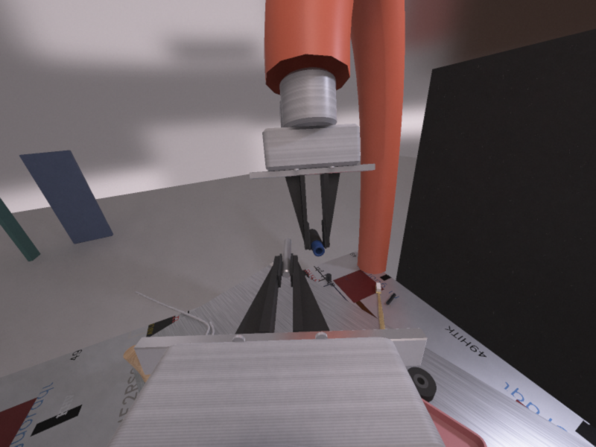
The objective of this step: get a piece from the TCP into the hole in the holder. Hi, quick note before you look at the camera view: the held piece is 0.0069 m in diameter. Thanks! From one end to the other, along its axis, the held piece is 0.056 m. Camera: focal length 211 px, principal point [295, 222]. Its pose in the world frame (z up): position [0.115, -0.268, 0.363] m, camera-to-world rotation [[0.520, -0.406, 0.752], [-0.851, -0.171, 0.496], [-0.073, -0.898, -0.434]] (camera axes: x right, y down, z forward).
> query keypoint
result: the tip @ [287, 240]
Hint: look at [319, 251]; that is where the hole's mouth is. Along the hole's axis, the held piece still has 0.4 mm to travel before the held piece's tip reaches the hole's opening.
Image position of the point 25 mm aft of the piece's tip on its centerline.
[287, 253]

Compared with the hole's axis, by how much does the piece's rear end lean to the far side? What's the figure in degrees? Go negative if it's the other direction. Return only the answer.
-3

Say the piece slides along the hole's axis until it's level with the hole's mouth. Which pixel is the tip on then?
[287, 240]

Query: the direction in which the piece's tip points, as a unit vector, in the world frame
[0.84, 0.53, -0.09]

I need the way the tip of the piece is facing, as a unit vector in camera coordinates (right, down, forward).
[-0.01, -0.35, 0.94]

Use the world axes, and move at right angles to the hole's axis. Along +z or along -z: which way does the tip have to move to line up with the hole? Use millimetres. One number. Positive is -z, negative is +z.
16.5

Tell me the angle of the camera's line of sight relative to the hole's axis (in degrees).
32 degrees

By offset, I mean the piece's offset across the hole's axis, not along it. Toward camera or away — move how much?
22.5 mm away from the camera.

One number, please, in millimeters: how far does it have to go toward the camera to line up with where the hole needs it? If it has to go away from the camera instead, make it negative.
-22.5 mm

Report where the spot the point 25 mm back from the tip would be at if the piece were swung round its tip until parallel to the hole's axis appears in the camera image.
[290, 253]

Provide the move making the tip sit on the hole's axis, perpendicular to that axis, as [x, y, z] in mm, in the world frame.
[17.9, -24.3, -16.5]

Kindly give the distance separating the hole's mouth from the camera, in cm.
21.6 cm

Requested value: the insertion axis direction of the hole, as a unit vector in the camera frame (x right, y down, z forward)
[-0.12, -0.37, 0.92]

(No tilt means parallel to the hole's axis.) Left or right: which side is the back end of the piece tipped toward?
Left
